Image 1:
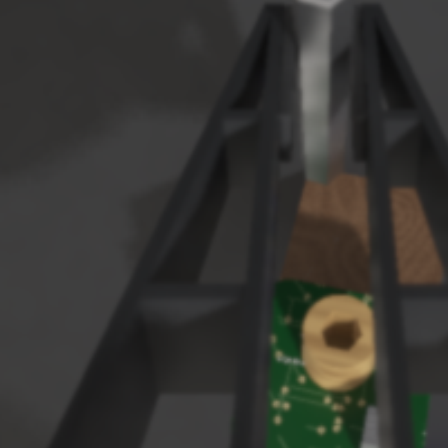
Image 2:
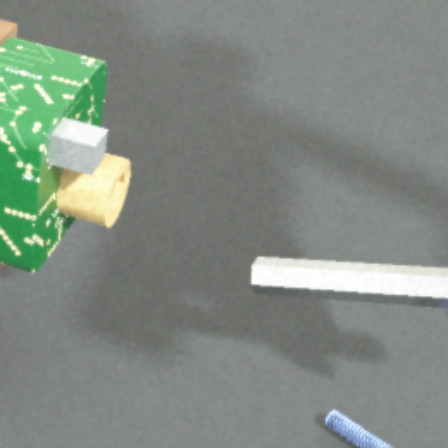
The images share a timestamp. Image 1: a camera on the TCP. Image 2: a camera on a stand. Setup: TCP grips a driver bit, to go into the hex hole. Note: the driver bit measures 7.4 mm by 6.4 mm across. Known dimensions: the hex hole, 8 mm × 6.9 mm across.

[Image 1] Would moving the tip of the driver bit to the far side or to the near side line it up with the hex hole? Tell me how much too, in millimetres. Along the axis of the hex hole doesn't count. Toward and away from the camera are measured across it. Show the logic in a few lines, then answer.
Image 1: tip at (322, 165), hex hole at (341, 330)
Image 2: tip at (254, 275), hex hole at (117, 193)
Let g be the gap along the axis, d the offset away from image 1's camera, and s the offset to the right in image 1
s ≈ -5.3 mm
In image 1 it looks 25.8 mm out along the axis: 0.43 g + 0.9 d + 0.03 s = 25.8
In image 2 it looks 30.3 mm out along the axis: 0.97 g + 0.15 d - 0.17 s = 30.3
Solving: g = 27.9 mm, d = 15.5 mm
Final answer: 15.5 mm to the near side

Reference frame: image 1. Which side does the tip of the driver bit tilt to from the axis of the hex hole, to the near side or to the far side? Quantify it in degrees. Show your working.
If it were straight, the driver bit would be seen about 35° from end-on
It's seen about 19° from end-on
Its back end leans 35 - 19 = 16° to the near side, so its tip points to the far side
Final answer: 16 degrees to the far side
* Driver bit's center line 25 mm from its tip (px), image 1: (322, 109)
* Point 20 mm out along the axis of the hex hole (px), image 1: (346, 275)
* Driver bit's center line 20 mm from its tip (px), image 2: (355, 282)
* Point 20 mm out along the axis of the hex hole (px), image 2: (217, 221)
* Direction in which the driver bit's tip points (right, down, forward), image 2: [-0.90, -0.05, 0.44]
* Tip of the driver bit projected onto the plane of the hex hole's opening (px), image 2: (122, 236)
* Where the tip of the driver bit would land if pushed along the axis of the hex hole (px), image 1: (318, 249)
